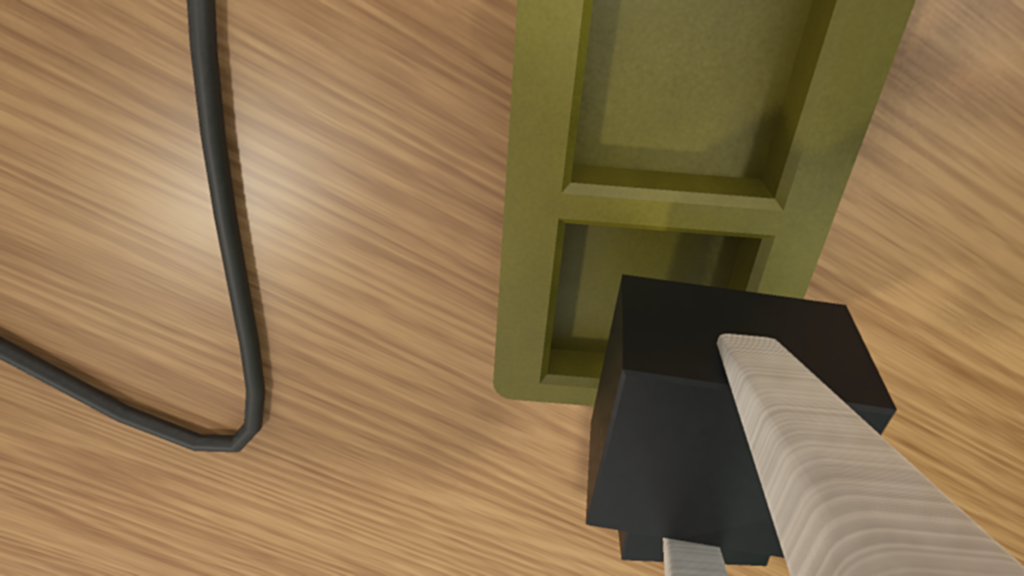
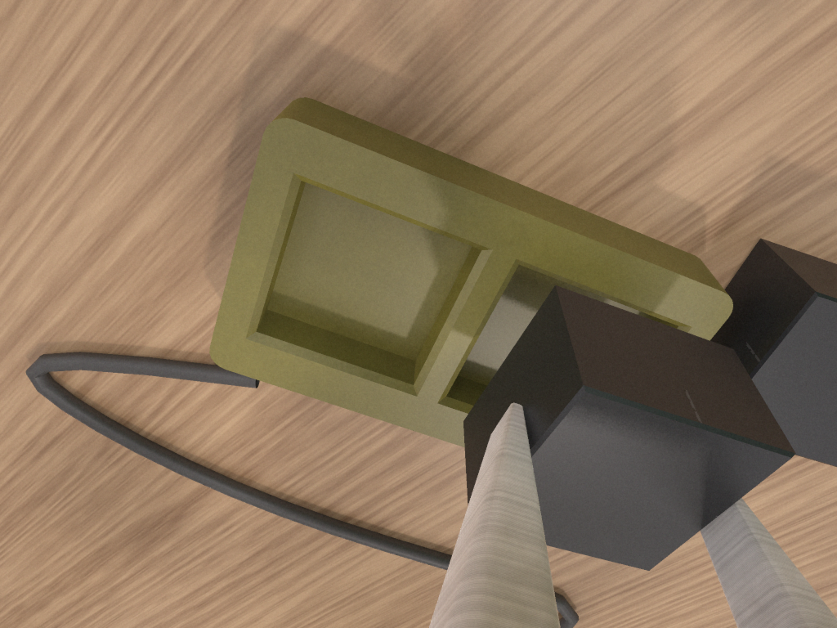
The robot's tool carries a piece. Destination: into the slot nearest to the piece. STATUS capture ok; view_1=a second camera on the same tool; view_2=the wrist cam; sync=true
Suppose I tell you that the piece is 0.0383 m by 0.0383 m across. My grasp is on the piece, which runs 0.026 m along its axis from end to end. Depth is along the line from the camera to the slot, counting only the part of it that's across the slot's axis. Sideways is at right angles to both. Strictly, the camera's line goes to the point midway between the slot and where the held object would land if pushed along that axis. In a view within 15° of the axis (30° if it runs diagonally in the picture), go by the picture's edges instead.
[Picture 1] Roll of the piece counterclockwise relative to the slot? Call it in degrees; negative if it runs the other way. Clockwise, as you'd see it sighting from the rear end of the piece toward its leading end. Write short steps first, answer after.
Across its leading end, its midline runs from (608, 353) to (803, 381)
Matched to the slot, that would run from (607, 354) to (803, 381)
So it's rolled about 1° clockwise
Answer: -1
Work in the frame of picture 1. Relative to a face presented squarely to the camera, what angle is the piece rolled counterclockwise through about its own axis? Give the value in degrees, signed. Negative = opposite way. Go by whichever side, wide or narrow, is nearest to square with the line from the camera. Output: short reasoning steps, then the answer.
Across its leading end, its midline runs from (608, 353) to (803, 381)
Square to the camera, that would run from (608, 378) to (808, 355)
So it's rolled about 20° clockwise
Answer: -20
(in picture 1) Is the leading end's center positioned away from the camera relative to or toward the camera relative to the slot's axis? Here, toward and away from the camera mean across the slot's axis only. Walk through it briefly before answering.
Picture 1: leading end at (704, 367), slot at (647, 316)
Picture 2: leading end at (589, 385), slot at (557, 367)
Let g be the gap along the axis, d the offset away from picture 1's camera, and s the offset to the right in picture 1
s ≈ 8.1 mm
In picture 1 it looks 12.0 mm out along the axis: 0.58 g + 0.81 d - 0.04 s = 12.0
In picture 2 it looks 5.3 mm across the axis (right is positive): 0.96 d + 0.27 s = 5.3
Solving: g = 16.7 mm, d = 3.2 mm
Answer: Away
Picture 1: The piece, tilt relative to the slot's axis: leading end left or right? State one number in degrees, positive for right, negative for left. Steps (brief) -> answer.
Leading end at (704, 367)
20 mm back along its center line: (717, 449)
If it were straight, that would be at (730, 445)
The difference has a component of 13.5 px left
At about 6.25 px/mm, that's 13.5 / 6.25 = 2.2 mm
Its rear end leans asin(2.2 / 20) = 6° that way, so its leading end points right
Answer: 6
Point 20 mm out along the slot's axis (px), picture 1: (661, 376)
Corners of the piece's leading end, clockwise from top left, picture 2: (556, 286), (727, 348), (616, 461), (466, 418)
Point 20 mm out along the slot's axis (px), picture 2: (572, 426)
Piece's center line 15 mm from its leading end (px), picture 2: (607, 444)
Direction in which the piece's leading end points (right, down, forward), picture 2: [0.02, -0.62, 0.79]
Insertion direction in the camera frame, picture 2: [0.05, -0.53, 0.85]
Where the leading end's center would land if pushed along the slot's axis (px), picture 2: (575, 338)
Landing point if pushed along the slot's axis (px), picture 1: (688, 318)
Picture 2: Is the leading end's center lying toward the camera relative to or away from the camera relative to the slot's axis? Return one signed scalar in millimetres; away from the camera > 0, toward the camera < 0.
-6.7
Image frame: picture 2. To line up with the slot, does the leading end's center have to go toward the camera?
No
